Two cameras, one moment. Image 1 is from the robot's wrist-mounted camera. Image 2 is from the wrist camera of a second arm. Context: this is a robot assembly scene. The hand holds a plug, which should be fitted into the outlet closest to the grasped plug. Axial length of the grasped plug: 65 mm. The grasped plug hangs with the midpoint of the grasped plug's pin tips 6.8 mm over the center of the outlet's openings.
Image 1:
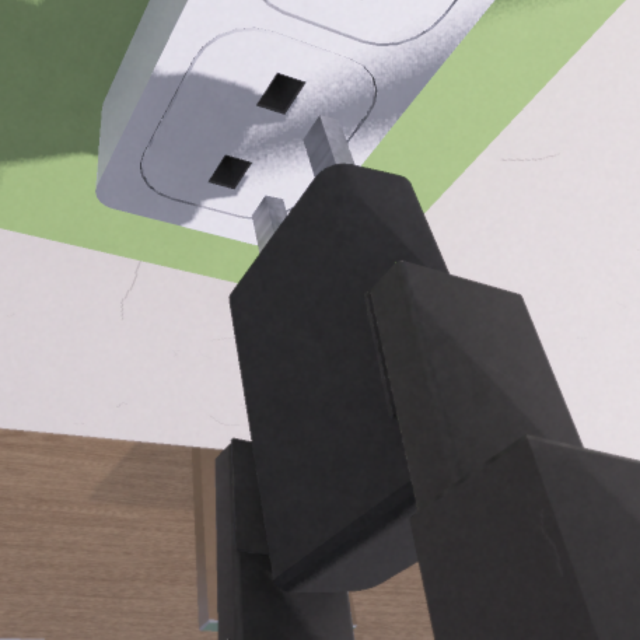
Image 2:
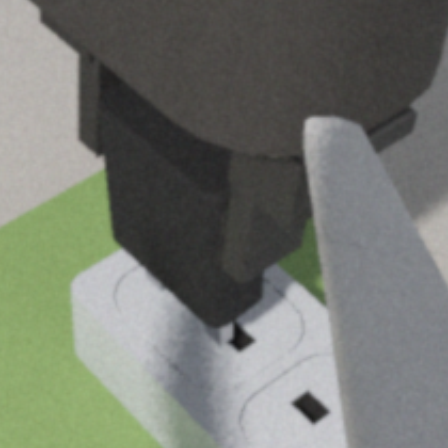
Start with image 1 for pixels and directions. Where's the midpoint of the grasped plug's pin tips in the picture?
[292, 168]

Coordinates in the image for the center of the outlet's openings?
[254, 135]

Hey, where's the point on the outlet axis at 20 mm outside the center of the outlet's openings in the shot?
[266, 212]

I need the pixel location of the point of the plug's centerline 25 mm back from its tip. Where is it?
[322, 277]

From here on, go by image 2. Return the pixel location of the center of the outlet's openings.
[208, 309]

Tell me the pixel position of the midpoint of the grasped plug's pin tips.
[188, 308]

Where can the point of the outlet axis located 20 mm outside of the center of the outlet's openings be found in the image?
[212, 260]

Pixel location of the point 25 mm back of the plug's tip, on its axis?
[185, 246]

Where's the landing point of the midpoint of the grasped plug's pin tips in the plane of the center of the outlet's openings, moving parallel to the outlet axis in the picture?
[187, 324]

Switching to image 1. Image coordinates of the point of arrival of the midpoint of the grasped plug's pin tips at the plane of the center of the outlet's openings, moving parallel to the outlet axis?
[287, 144]

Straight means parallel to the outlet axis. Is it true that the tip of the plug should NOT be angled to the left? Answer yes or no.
yes

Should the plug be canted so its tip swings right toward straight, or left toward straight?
Right

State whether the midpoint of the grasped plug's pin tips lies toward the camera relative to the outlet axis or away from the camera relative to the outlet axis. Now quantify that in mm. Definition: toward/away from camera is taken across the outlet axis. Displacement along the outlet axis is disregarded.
Away, 4.0 mm

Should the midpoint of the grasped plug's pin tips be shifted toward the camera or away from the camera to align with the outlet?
Toward

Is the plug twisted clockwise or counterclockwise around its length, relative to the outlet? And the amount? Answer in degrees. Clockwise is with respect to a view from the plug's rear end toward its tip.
Counterclockwise, 1 degree

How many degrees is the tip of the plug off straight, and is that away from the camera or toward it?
2°, toward the camera

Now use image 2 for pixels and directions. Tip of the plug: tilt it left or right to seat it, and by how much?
Left by 3°
